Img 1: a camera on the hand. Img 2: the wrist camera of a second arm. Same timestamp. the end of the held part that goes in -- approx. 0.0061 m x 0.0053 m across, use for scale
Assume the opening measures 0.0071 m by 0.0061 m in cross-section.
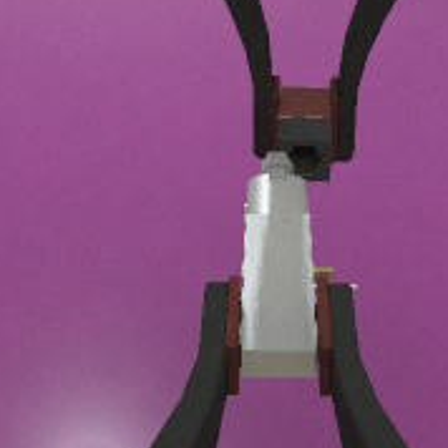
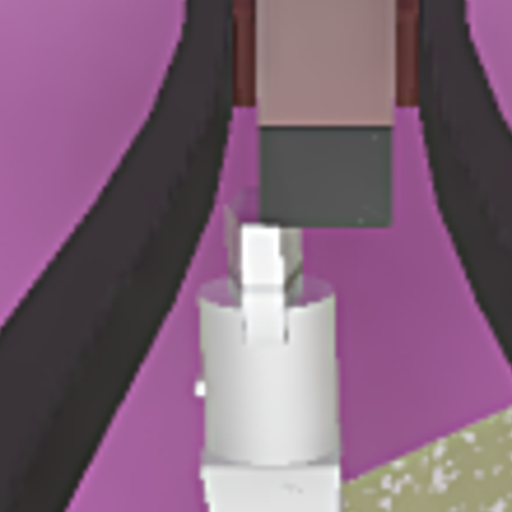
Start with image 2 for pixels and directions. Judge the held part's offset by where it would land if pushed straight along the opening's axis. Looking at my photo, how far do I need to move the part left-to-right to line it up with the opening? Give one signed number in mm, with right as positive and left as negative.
+5.2 mm
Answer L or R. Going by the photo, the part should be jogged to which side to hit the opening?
R
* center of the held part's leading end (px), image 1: [277, 163]
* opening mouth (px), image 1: [303, 160]
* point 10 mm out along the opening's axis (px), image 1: [303, 185]
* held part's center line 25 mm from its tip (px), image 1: [277, 233]
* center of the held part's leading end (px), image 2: [262, 205]
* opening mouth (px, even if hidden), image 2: [325, 191]
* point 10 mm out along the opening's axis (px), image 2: [325, 299]
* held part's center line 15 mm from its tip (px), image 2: [269, 365]
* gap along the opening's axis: 1.4 mm
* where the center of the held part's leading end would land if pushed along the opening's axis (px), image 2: [262, 189]
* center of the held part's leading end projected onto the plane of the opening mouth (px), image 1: [277, 159]
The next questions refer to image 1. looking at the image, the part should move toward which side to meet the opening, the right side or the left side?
the right side
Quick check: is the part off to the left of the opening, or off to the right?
It's off to the left.
